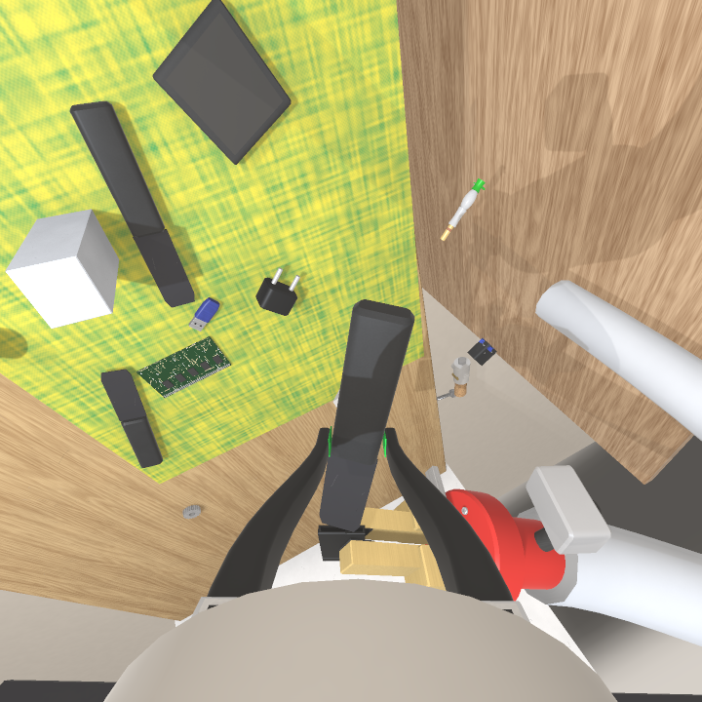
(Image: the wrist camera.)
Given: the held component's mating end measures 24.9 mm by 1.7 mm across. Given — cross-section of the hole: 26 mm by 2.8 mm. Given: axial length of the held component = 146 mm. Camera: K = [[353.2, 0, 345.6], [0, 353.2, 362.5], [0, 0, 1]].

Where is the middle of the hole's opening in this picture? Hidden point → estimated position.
(341, 529)
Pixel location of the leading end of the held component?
(338, 526)
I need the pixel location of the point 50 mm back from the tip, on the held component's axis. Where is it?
(349, 474)
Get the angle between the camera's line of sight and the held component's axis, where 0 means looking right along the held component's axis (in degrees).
31°
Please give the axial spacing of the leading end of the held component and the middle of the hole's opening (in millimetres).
1.7 mm
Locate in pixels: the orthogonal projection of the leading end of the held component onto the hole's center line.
(341, 528)
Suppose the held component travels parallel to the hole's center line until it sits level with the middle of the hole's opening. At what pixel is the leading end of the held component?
(338, 528)
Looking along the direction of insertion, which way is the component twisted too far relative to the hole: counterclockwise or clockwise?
clockwise
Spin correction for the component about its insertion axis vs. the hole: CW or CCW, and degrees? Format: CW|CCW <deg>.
CCW 12
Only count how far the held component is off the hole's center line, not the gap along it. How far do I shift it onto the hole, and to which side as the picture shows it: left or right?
2.0 mm to the right
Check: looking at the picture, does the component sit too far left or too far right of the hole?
Too far left
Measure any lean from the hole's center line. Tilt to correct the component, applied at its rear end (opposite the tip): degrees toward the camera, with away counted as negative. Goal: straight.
7°
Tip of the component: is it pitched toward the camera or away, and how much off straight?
Toward, 7°
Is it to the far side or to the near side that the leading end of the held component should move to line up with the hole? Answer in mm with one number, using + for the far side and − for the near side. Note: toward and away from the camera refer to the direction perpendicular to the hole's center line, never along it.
-0.9
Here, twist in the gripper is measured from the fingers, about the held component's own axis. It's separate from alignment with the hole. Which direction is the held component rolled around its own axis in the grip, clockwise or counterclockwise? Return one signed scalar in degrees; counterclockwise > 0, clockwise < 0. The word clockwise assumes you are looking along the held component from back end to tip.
-11
